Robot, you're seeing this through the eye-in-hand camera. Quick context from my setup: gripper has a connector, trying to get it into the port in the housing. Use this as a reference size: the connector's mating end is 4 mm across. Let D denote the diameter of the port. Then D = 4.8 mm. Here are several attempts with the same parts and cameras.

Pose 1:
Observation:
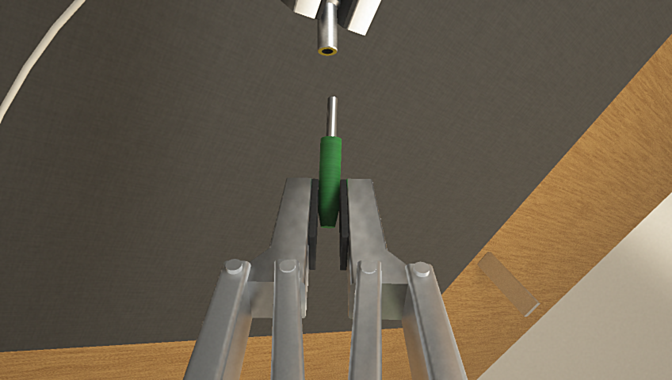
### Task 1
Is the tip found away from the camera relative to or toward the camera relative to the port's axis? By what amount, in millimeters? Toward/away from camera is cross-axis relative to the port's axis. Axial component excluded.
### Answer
toward, 0.6 mm
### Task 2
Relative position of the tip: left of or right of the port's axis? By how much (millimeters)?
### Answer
right, 1.9 mm
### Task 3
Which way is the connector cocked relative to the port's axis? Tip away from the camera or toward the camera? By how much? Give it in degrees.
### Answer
away, 5°
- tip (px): (332, 97)
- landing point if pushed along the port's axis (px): (332, 50)

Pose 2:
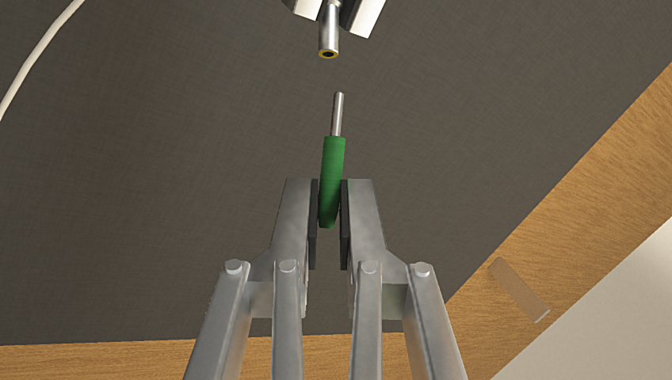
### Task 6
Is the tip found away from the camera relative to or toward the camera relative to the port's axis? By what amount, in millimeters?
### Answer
toward, 2.6 mm
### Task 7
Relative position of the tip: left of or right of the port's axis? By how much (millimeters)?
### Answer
right, 4.6 mm
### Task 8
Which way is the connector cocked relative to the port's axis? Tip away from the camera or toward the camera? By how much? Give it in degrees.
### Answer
toward, 5°
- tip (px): (339, 92)
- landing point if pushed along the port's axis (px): (339, 51)

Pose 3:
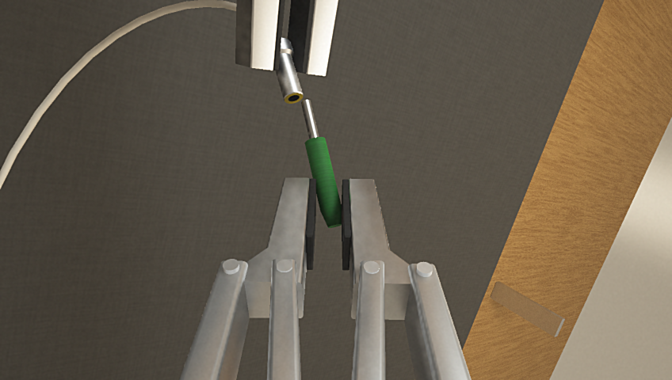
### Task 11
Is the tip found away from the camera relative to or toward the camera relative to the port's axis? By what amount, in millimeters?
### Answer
away, 0.5 mm
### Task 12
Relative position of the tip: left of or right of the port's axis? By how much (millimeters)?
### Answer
right, 4.3 mm
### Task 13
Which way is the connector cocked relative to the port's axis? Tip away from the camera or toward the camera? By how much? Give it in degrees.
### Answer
toward, 3°
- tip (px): (305, 100)
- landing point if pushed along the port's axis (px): (303, 95)

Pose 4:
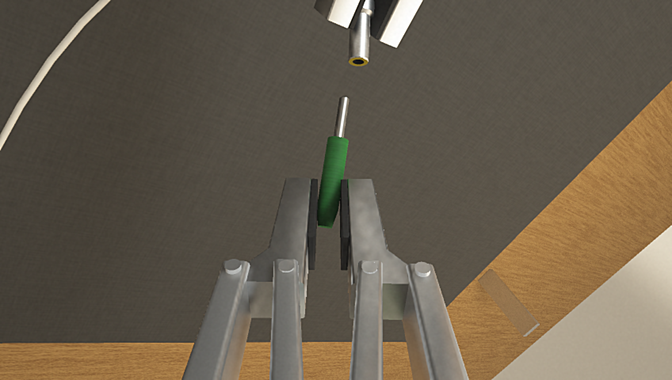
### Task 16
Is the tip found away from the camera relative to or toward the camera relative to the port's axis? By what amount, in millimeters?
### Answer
away, 1.9 mm
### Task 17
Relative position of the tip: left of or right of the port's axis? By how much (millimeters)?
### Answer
left, 4.9 mm
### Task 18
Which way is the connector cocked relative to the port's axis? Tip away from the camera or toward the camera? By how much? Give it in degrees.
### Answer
away, 3°
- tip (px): (344, 97)
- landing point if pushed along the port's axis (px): (346, 63)

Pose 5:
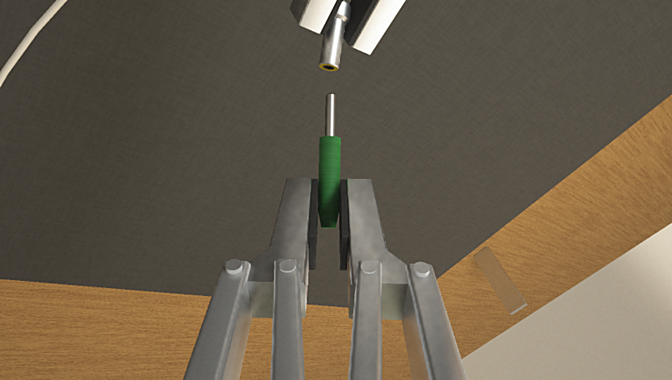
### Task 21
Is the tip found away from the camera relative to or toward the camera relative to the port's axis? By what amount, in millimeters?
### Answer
toward, 4.4 mm
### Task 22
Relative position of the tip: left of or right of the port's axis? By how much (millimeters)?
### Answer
right, 2.5 mm
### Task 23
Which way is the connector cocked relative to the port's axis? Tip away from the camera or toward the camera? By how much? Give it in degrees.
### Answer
away, 5°
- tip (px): (330, 94)
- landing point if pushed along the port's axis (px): (335, 64)

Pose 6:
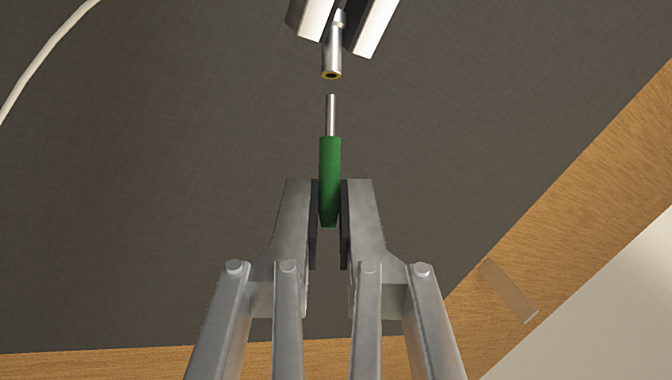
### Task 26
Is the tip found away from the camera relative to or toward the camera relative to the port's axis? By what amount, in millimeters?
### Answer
0.0 mm
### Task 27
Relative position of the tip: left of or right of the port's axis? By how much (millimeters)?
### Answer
0.0 mm
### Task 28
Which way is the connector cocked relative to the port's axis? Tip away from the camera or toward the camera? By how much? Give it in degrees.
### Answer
0°
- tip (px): (330, 94)
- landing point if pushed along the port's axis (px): (331, 75)

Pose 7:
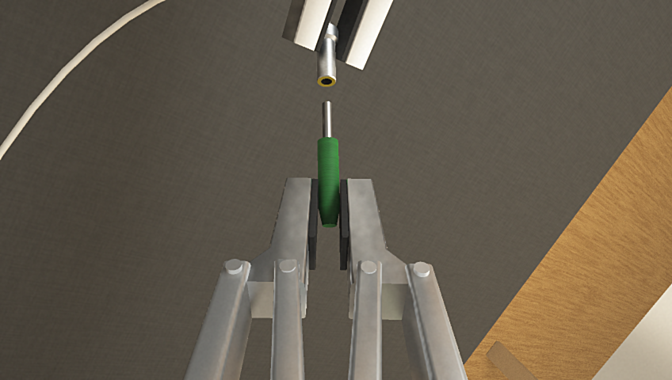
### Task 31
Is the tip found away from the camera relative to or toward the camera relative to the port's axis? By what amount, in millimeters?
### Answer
0.0 mm
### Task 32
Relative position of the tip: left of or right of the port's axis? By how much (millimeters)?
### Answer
0.0 mm
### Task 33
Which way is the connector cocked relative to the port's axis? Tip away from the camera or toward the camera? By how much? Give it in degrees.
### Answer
0°
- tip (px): (326, 102)
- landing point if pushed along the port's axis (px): (326, 81)

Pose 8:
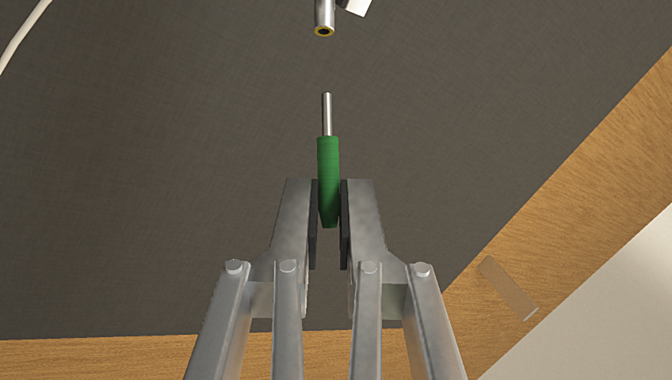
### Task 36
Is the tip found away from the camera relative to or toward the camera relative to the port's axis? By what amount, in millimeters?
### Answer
away, 1.9 mm
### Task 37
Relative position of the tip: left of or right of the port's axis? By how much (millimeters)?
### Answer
right, 1.4 mm
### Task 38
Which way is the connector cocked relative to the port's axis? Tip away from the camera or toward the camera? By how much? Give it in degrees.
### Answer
toward, 3°
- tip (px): (326, 92)
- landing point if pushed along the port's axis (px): (327, 33)
